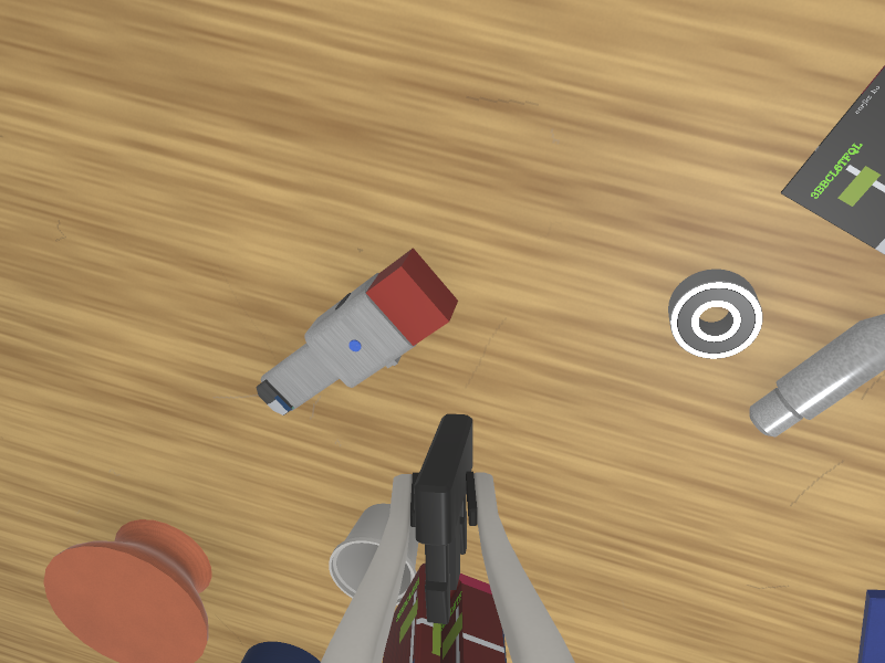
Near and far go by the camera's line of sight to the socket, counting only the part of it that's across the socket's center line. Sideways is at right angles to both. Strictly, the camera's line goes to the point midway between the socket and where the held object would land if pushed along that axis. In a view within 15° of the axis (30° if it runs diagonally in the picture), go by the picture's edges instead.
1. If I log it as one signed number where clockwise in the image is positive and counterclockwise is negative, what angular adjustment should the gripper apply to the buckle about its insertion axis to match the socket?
-10°

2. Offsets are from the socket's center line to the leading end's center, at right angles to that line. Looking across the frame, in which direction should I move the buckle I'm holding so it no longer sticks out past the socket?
To the right.

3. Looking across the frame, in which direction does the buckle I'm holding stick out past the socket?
To the left.

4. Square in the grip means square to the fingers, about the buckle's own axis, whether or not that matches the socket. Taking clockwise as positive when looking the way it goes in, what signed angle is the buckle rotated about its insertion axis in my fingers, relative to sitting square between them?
11°

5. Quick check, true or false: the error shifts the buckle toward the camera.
True

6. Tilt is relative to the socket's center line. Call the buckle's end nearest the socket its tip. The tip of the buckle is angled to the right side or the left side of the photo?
It is angled to the right side.

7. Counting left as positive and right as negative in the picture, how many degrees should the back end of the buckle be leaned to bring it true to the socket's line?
-25°

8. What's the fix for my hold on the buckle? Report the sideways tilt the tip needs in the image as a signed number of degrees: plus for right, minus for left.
-25°
